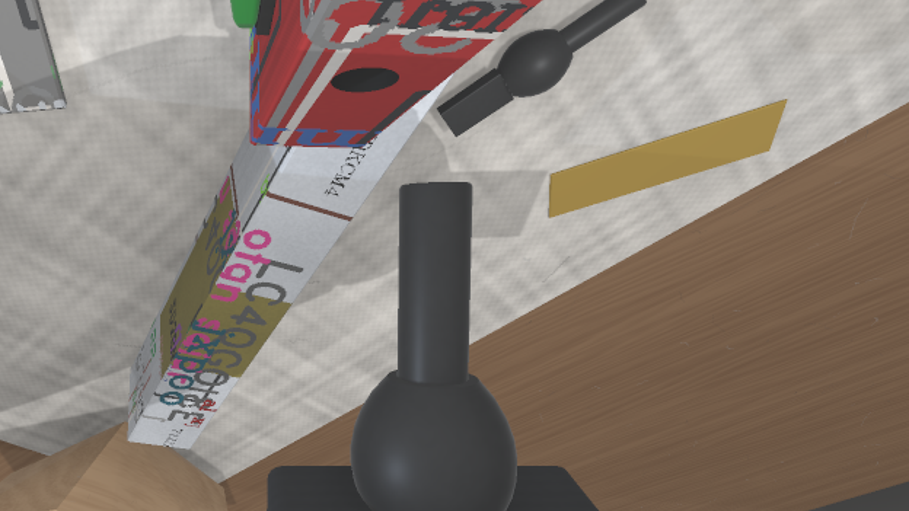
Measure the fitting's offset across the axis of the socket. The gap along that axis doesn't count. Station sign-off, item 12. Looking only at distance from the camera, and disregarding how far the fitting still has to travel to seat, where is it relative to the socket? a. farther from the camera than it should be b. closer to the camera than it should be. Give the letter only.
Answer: b

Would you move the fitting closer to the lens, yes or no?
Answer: No

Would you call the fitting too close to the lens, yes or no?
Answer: Yes

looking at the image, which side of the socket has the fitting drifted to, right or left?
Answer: right

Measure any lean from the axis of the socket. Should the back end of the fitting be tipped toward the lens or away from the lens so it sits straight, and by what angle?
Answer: Toward the lens, 7°

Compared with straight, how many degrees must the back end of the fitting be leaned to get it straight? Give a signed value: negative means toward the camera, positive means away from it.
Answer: -7°
